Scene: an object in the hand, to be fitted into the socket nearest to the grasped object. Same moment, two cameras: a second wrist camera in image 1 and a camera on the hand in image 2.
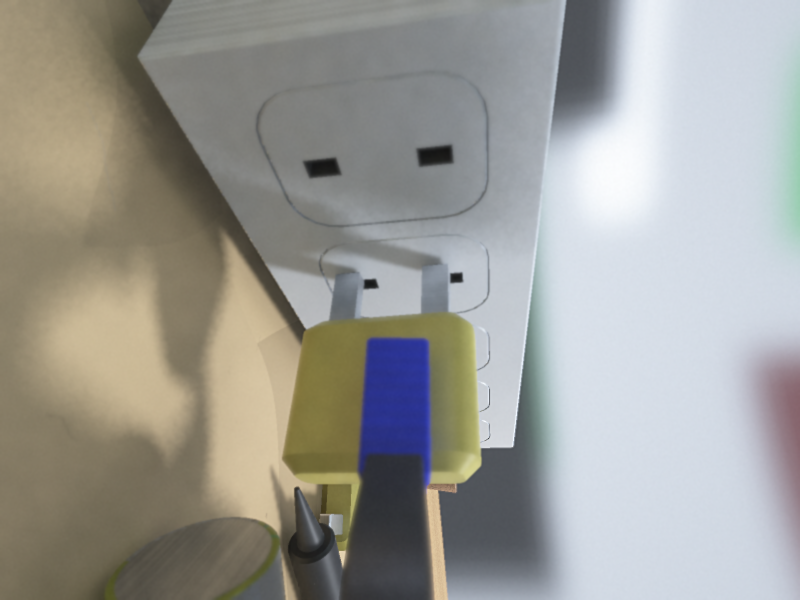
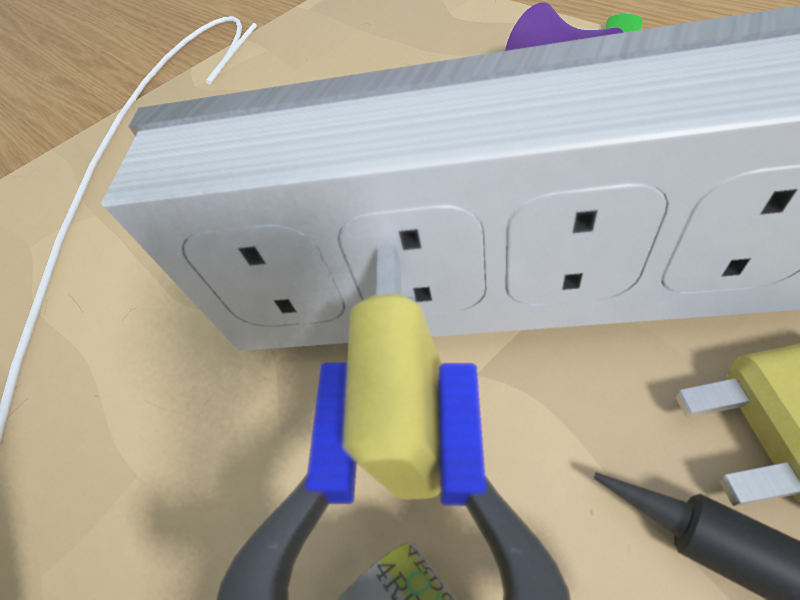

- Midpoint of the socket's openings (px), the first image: [406, 281]
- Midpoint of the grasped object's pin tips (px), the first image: [392, 272]
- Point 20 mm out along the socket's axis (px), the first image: [405, 350]
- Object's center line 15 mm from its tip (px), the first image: [388, 324]
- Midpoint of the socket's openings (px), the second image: [416, 269]
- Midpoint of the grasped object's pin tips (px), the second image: [399, 279]
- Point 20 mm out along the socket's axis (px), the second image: [417, 339]
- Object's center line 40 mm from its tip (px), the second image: [402, 435]
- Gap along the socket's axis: 0.5 mm
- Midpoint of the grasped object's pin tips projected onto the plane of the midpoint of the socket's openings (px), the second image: [400, 278]
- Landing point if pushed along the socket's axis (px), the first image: [392, 270]

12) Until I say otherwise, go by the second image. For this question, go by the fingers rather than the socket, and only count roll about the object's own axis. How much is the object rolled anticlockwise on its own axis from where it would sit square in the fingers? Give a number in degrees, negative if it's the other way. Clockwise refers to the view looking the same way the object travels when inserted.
+11

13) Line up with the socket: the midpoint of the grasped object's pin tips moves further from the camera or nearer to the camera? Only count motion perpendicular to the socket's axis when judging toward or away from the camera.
Nearer

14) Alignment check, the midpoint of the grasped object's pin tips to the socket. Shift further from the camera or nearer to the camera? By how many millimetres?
Nearer, 3.7 mm

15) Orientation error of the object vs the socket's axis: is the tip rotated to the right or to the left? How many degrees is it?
Left, 1°

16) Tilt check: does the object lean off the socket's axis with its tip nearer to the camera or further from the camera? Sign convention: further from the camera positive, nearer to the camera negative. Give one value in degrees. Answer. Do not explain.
-1
